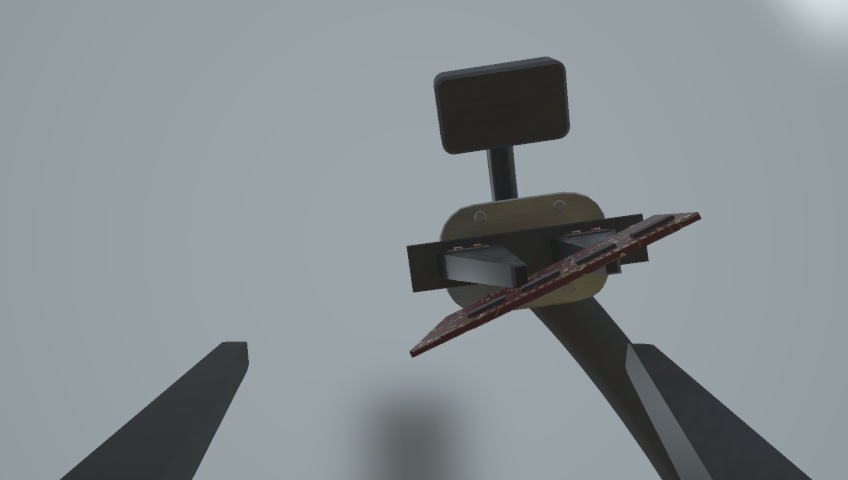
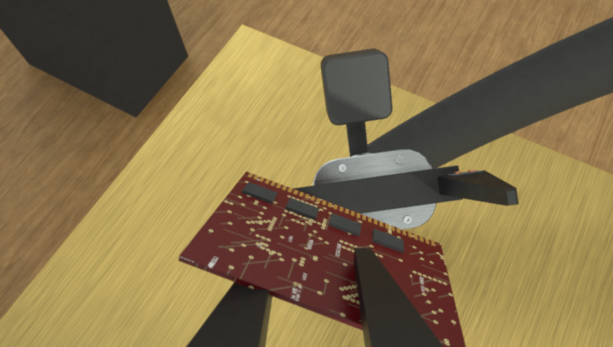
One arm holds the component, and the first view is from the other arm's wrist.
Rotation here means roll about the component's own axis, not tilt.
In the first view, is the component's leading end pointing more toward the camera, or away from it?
toward
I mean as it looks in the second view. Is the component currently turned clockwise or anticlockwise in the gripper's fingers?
clockwise
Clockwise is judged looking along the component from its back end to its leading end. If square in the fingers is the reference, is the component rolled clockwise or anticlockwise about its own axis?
clockwise
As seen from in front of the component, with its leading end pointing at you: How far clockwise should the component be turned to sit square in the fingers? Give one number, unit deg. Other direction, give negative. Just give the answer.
19
